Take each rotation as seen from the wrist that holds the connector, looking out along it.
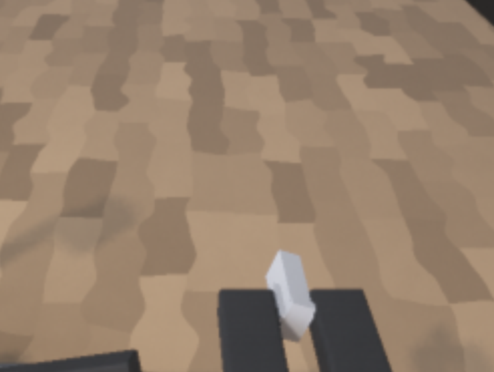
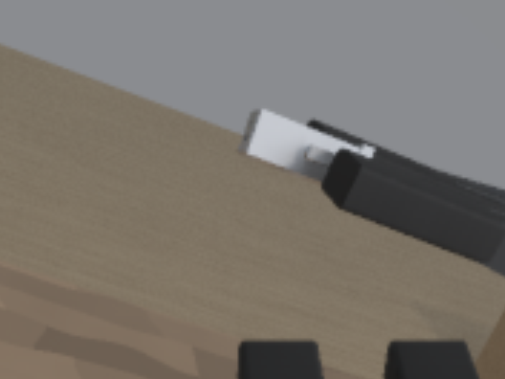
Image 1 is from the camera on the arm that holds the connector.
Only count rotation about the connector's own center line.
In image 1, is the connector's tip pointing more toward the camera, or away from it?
Away
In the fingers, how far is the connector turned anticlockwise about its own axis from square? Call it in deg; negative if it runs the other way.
-18
